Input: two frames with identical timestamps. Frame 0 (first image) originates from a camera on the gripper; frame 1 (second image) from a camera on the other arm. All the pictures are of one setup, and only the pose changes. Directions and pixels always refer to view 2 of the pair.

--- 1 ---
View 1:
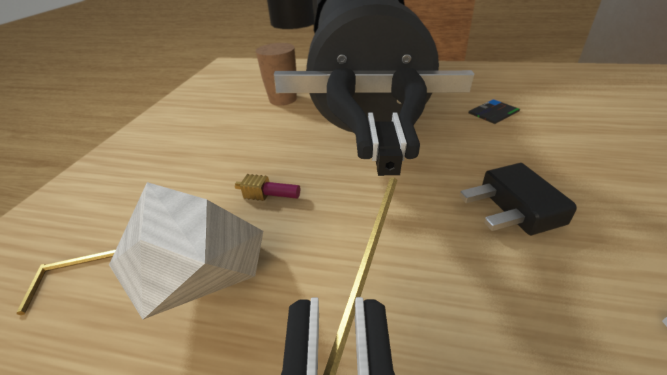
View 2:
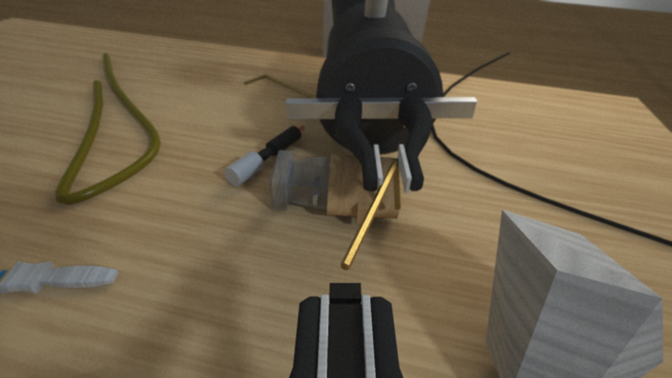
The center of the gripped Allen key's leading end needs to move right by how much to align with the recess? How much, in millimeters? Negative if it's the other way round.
0.0

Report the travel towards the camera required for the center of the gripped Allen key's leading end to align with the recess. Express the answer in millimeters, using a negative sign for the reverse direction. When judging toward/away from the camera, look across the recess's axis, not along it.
-0.1

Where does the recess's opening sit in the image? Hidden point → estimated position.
[345, 292]

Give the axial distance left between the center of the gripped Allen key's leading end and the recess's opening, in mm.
8.9

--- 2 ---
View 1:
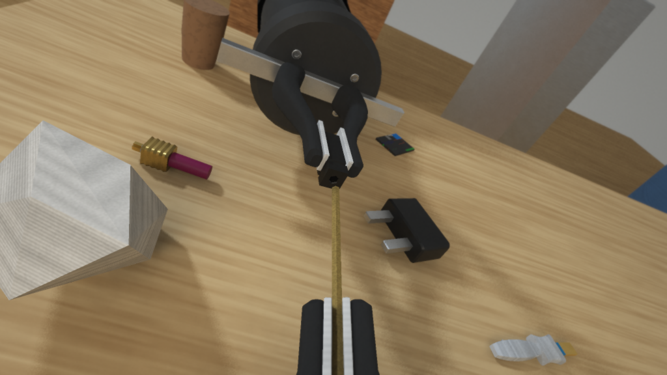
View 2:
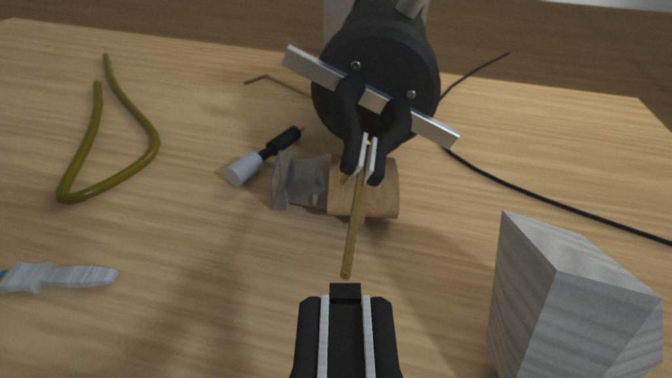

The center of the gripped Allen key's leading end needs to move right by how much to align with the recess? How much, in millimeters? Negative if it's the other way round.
0.0

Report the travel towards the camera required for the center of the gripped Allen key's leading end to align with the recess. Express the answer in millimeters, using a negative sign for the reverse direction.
0.1

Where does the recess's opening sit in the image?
[345, 292]

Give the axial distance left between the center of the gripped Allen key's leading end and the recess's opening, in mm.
5.2

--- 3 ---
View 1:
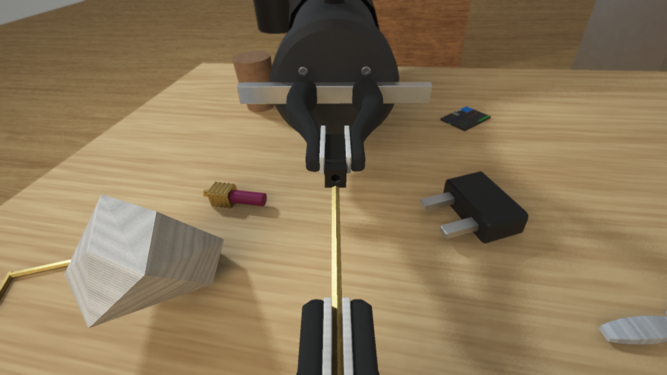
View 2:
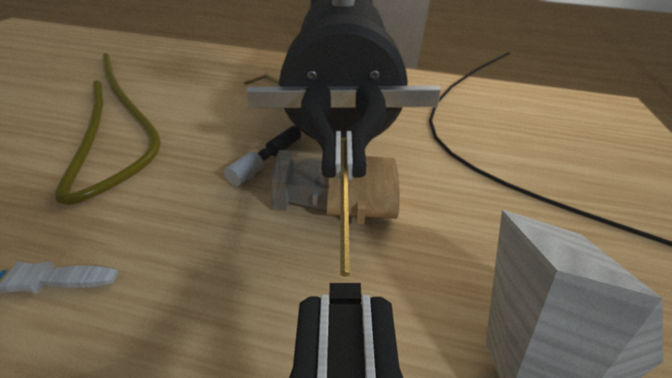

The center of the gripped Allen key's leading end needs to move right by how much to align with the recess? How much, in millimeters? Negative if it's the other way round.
0.0

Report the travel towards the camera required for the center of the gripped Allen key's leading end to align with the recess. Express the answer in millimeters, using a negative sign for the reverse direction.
0.0

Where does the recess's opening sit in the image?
[345, 292]

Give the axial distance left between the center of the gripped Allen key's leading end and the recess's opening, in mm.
6.3

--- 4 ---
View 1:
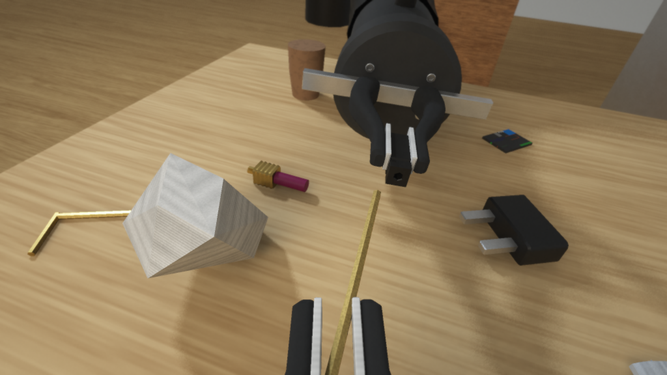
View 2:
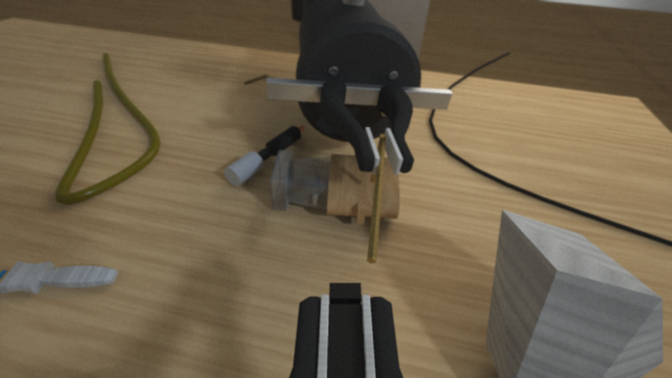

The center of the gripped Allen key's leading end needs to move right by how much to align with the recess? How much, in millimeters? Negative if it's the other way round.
-8.3

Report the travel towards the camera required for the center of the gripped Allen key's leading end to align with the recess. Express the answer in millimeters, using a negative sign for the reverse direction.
1.0

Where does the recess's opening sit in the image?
[345, 292]

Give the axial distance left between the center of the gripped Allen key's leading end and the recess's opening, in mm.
11.7

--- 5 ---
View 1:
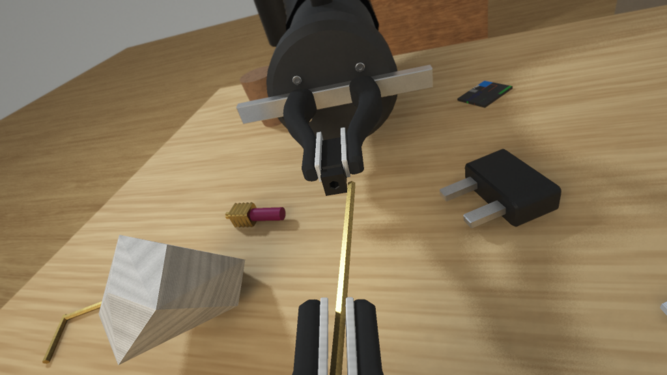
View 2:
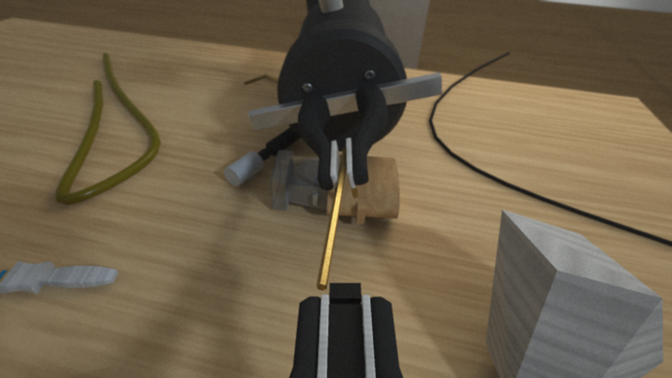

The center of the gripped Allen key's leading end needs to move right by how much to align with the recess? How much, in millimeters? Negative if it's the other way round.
6.8

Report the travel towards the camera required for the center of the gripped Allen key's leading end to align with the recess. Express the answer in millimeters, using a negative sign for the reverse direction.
-0.2

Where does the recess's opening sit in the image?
[345, 292]

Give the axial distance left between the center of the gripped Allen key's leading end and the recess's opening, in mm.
1.3
